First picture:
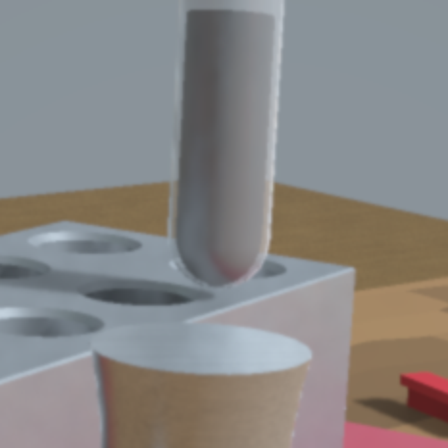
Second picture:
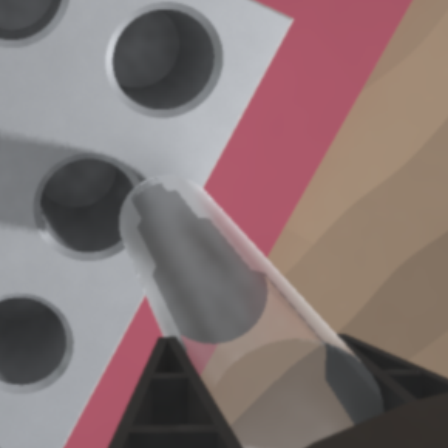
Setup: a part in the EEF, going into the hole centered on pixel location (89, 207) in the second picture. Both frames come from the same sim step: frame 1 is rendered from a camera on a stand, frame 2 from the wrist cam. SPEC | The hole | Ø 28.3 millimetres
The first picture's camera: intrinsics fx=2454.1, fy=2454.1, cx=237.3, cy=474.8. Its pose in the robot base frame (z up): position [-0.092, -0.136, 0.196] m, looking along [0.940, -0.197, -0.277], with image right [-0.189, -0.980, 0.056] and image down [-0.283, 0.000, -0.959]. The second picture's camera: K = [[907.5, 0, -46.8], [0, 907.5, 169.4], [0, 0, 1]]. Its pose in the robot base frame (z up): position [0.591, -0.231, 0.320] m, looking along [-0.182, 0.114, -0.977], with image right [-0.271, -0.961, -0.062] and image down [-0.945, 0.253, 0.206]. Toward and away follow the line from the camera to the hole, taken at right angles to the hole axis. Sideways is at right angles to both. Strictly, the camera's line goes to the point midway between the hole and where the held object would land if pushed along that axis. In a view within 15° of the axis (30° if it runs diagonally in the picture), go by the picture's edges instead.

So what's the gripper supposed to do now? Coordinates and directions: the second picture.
Shift the part 17.7 mm left and 9.1 mm closer to the camera. Then guide it straight in.
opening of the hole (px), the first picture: (139, 292)
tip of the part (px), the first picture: (216, 286)
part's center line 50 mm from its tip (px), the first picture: (226, 92)
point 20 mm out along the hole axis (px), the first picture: (142, 215)
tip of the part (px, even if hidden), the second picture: (160, 211)
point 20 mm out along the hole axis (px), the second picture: (95, 226)
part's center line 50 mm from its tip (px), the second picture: (195, 265)
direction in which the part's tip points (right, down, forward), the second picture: [0.06, -0.21, 0.98]
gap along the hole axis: 2.9 mm
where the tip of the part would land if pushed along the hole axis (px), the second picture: (158, 208)
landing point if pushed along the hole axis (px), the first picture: (215, 297)
